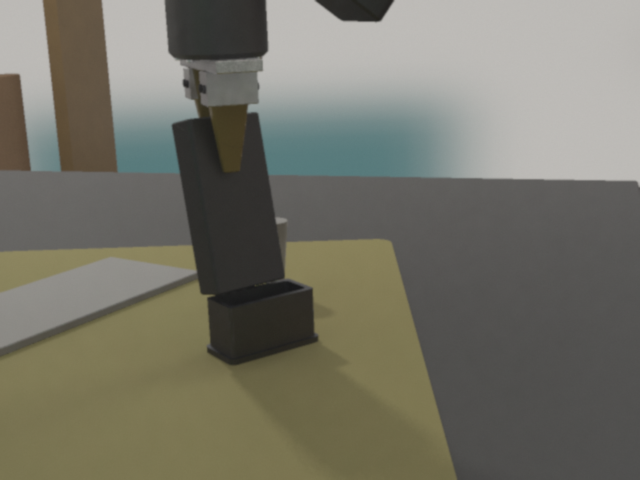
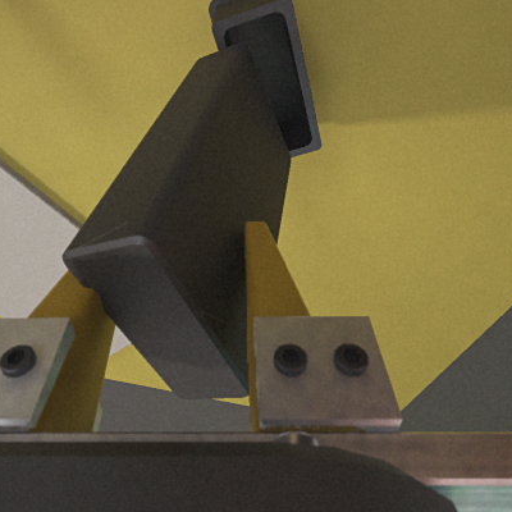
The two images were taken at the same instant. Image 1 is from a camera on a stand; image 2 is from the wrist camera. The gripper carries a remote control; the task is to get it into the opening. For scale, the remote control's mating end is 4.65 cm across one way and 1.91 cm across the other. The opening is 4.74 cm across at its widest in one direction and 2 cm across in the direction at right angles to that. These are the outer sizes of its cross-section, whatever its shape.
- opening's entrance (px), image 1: (260, 292)
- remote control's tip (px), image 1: (243, 286)
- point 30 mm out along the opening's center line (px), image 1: (257, 238)
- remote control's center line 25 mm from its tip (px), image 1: (236, 241)
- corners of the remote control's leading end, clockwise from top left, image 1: (201, 294), (266, 278), (285, 278), (218, 295)
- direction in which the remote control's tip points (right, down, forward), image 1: [0.16, 0.98, 0.08]
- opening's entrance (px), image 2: (271, 91)
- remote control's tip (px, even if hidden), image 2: (246, 114)
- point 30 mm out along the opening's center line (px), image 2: (278, 129)
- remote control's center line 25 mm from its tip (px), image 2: (232, 151)
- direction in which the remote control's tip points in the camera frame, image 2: [0.20, -0.64, 0.74]
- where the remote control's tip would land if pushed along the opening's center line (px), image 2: (246, 112)
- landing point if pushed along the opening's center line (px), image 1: (244, 290)
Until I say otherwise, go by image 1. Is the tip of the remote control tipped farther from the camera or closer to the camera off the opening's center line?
closer
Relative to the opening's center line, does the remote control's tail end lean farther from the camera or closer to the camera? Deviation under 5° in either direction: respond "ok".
farther
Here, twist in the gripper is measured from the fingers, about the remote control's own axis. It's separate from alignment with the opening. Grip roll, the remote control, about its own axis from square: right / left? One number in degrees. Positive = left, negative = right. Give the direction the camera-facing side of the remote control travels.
-22.7
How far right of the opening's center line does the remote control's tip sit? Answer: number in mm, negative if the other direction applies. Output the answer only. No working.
-8.8
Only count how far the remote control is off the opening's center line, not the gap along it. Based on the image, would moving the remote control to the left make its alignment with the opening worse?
Yes
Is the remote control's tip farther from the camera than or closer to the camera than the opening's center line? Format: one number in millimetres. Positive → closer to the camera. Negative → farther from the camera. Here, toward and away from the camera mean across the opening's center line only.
-6.5
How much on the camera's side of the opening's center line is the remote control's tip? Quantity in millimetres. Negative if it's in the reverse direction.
-6.5
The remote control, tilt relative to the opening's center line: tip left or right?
right
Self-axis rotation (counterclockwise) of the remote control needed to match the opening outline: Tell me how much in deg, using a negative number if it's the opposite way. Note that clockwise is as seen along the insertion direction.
-5.5
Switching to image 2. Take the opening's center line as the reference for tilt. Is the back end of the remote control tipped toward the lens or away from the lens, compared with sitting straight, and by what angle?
Away from the lens, 2.0°
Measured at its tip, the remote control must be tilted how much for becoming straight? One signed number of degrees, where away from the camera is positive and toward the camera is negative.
+2.0°
